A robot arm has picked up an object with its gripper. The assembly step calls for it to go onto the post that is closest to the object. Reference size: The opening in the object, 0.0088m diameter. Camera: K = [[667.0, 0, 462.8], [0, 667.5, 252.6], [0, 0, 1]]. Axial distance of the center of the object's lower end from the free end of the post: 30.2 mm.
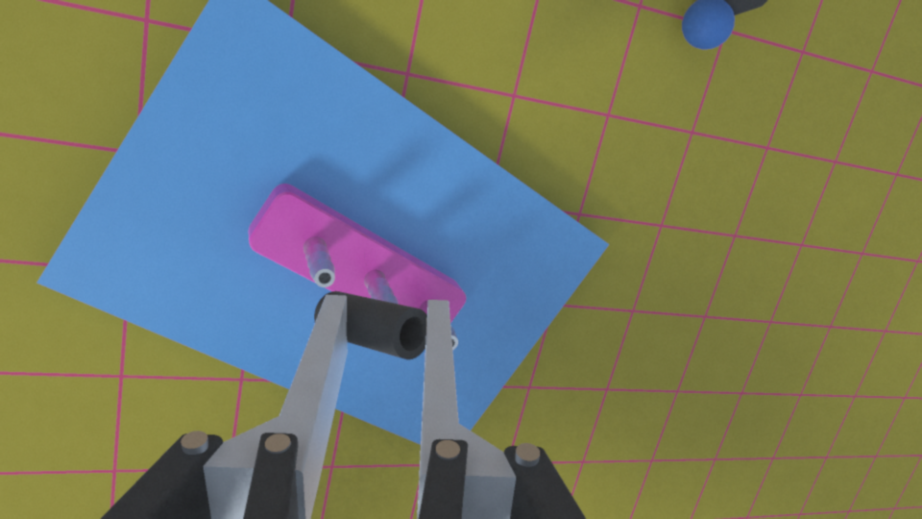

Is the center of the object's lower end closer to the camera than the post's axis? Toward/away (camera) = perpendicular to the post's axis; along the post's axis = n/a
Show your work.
Leading end at (332,313), post at (324,278)
Gap along the axis ≈ 30.2 mm
Pushed straight on, it lands at (320,272)
Its miss has a component of 6.6 px closer to the camera
Scale that way ≈ 2.78 px/mm
Offset = 6.6 / 2.78 = 2.4 mm
Final answer: yes
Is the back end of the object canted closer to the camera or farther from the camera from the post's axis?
closer
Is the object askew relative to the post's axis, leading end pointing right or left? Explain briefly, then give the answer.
Leading end at (332,313)
30 mm back along its center line: (403,331)
If it were straight, that would be at (349,367)
The difference has a component of 62.7 px right
At about 4.01 px/mm, that's 62.7 / 4.01 = 15.6 mm
Its back end leans asin(15.6 / 30) = 31° that way, so its leading end points left
Final answer: left
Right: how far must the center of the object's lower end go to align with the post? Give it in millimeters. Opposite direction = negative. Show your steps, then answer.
Leading end at (332,313), post at (324,278)
Gap along the axis ≈ 30.2 mm
Pushed straight on, it lands at (320,272)
Its miss has a component of 2.7 px left
Scale that way ≈ 3.11 px/mm
Offset = 2.7 / 3.11 = 0.9 mm
Final answer: 0.9
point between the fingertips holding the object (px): (386,327)
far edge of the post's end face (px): (327,286)
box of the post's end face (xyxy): [314, 269, 334, 287]
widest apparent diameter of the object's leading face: 47 px
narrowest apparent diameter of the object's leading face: 37 px
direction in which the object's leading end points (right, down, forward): [-0.74, -0.09, 0.67]
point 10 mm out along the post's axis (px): (328,290)
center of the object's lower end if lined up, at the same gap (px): (337,319)
